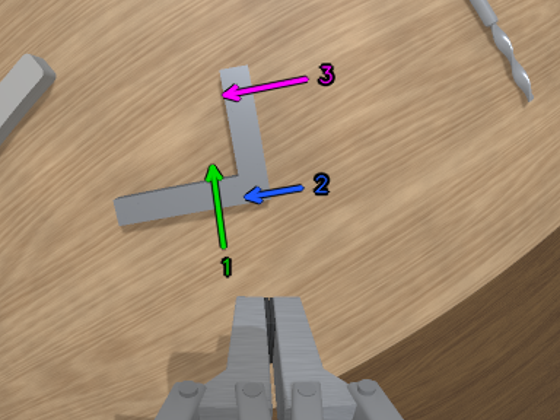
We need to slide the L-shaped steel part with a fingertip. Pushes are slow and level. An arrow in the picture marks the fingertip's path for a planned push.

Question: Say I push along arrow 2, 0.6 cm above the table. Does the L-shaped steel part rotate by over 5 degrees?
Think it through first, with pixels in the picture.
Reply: The push goes from (300, 187) to (247, 197).
In the picture, it goes mostly left.
The center of mass is at (211, 167).
The push's line passes below the center of mass.
Pushing left, below the center of mass, turns it clockwise.
Answer: Yes.
